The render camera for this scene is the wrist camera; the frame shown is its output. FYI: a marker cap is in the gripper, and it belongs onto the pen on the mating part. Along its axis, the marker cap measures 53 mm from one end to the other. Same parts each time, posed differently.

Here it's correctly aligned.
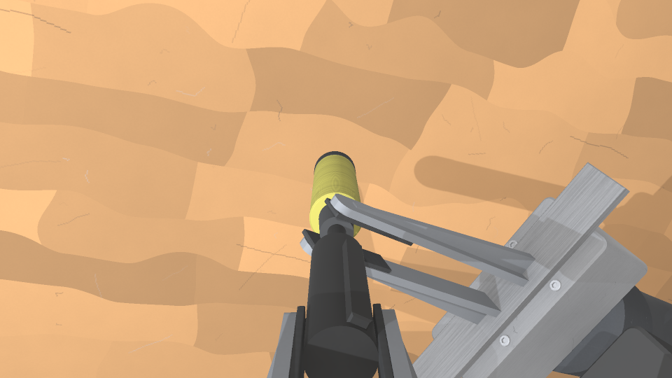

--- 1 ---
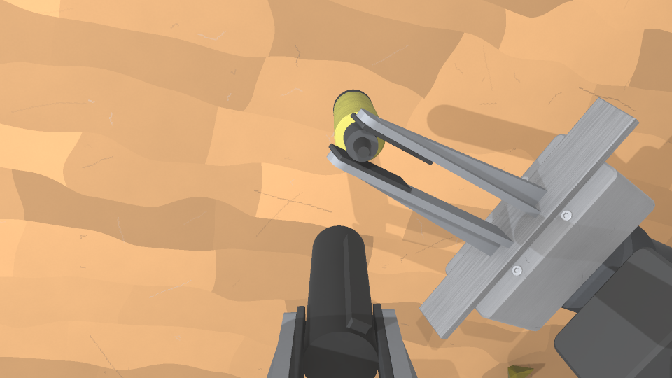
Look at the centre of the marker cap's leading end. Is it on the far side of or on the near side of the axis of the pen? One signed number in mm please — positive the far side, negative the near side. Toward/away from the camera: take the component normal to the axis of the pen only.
21.4
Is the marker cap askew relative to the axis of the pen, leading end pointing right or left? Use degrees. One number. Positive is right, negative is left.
1

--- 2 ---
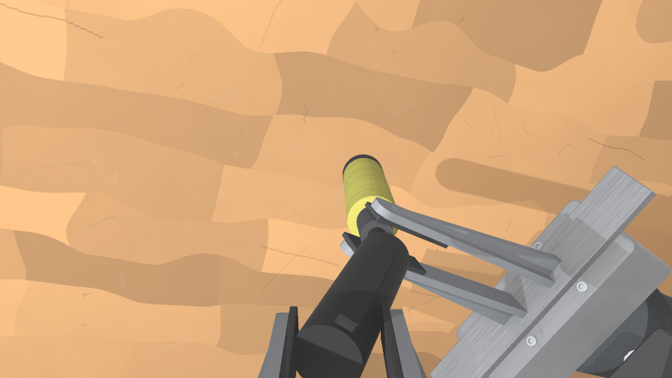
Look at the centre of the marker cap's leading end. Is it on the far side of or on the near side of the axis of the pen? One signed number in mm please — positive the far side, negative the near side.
-2.9
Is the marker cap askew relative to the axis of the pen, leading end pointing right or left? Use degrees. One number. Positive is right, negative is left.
17

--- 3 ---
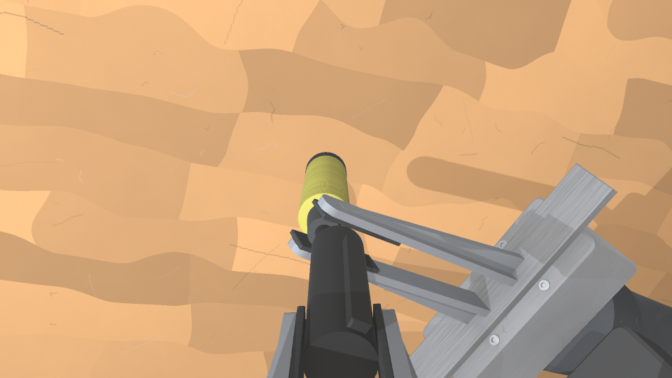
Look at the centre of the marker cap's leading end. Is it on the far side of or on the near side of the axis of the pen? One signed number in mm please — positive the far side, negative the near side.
-3.2
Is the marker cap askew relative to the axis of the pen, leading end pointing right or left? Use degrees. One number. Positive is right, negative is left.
0

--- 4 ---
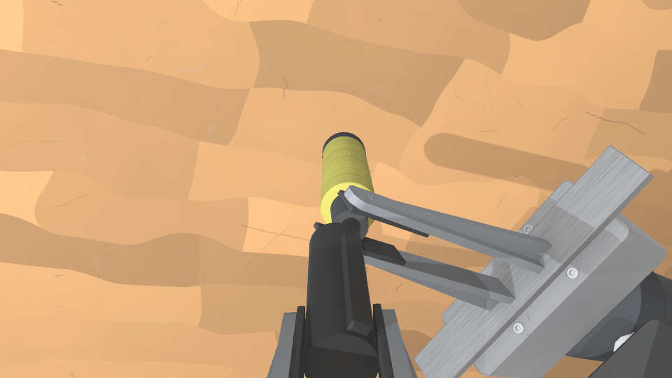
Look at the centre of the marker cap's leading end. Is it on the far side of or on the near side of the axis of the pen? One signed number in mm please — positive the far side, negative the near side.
0.9
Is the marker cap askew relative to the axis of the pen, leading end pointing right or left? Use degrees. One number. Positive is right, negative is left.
-1

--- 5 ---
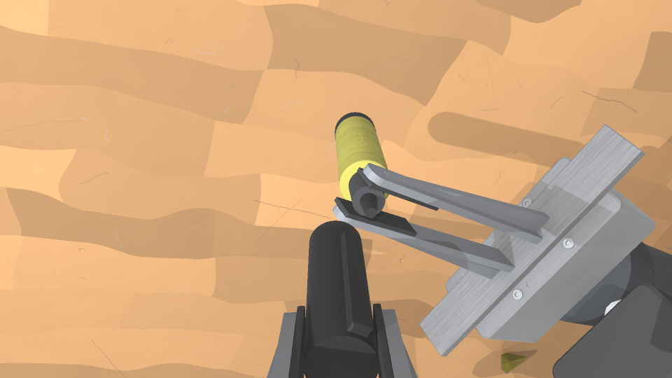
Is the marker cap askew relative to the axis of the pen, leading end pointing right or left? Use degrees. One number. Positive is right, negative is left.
0

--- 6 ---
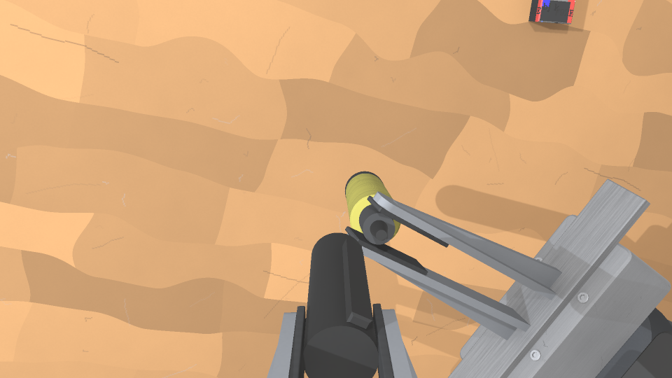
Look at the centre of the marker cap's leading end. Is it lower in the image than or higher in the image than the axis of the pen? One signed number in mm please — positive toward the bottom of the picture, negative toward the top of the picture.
1.6
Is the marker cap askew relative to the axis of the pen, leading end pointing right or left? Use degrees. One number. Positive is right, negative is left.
0

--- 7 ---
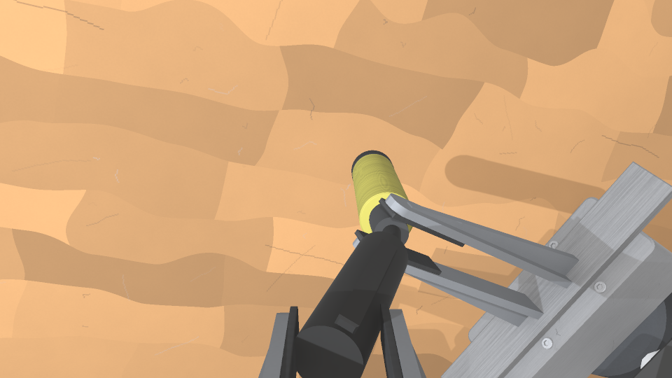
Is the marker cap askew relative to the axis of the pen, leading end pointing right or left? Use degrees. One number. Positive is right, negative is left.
17
